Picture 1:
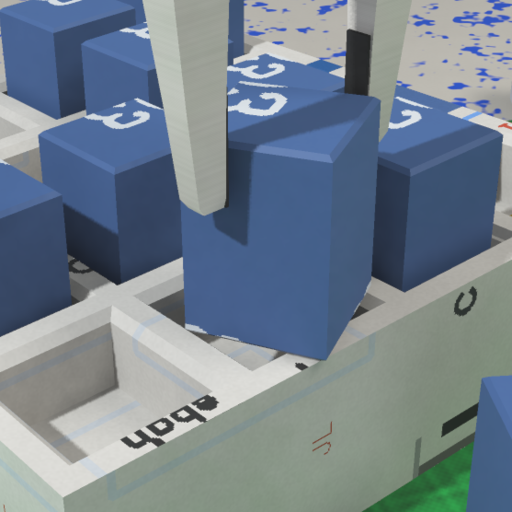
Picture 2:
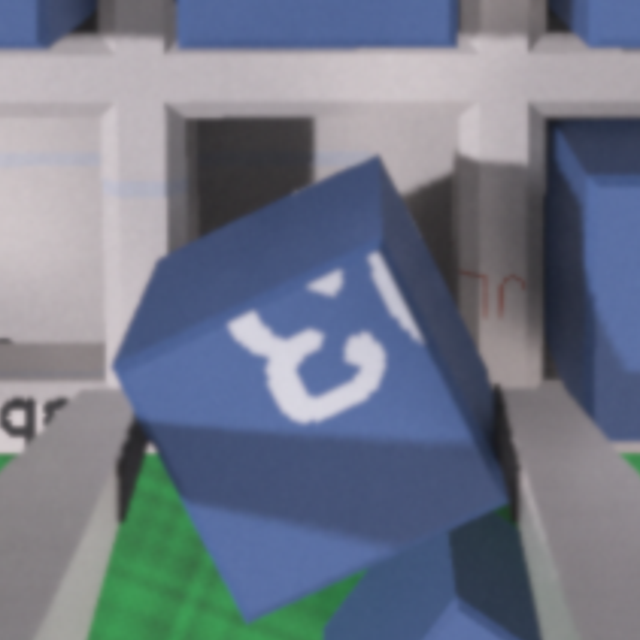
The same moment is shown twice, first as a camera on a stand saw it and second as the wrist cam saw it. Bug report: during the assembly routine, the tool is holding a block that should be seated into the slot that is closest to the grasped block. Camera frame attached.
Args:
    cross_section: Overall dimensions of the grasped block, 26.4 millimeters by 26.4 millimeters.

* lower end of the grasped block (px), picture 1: (279, 310)
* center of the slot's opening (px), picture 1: (256, 298)
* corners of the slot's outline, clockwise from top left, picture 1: (147, 296), (260, 245), (370, 301), (252, 362)
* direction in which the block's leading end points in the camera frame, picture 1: [0.08, 0.86, 0.50]
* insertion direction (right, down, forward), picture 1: [0.08, 0.87, 0.50]
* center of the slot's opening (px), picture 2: (322, 254)
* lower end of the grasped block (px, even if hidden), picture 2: (322, 310)
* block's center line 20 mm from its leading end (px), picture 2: (318, 368)
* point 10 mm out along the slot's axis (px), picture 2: (321, 278)
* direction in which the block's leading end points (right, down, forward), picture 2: [0.02, -0.13, 0.99]
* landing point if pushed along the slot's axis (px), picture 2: (323, 310)
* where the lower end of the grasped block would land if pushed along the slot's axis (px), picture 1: (279, 312)
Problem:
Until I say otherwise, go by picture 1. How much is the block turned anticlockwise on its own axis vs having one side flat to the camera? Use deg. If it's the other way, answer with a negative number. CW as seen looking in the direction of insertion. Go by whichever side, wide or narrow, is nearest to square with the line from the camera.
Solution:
-20
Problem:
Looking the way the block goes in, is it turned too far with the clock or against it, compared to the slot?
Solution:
Against it
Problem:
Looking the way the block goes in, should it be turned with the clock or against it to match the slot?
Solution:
With it
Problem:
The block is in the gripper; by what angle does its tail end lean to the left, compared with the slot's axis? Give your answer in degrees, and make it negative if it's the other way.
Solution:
0
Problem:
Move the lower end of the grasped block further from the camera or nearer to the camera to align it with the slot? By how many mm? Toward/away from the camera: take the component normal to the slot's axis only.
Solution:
4.5 mm further
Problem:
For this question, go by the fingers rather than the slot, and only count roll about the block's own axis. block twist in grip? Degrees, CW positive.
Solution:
-26°
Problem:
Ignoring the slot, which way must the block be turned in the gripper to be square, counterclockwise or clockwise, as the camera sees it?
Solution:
It must be turned clockwise in the gripper.
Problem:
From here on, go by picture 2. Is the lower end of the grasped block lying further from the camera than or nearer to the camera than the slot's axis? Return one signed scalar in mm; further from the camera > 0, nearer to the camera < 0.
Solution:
6.2
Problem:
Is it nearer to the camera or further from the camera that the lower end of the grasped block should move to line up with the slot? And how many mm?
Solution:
6.2 mm nearer
